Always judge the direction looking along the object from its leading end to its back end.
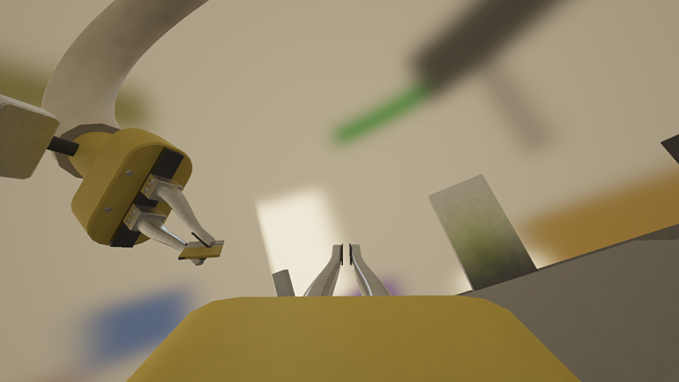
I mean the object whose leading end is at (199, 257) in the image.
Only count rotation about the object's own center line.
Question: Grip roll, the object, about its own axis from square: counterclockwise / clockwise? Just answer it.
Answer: counterclockwise
